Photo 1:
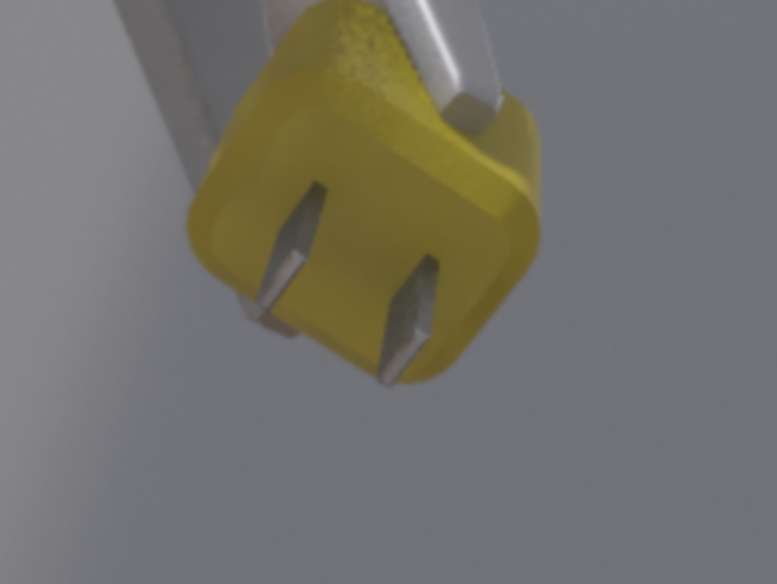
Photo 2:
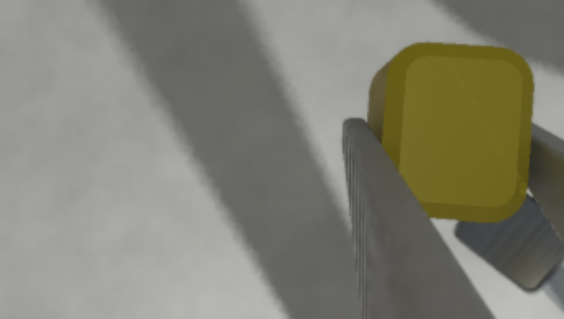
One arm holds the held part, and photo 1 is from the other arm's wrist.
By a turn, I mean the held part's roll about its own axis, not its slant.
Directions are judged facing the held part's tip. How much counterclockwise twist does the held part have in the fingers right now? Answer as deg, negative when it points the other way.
4.6
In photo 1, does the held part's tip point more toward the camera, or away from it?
toward
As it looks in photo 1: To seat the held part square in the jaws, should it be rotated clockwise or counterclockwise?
clockwise
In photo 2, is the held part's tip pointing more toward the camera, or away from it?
away
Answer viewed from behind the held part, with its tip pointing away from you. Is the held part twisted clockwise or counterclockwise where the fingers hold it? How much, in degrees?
clockwise, 4.6°
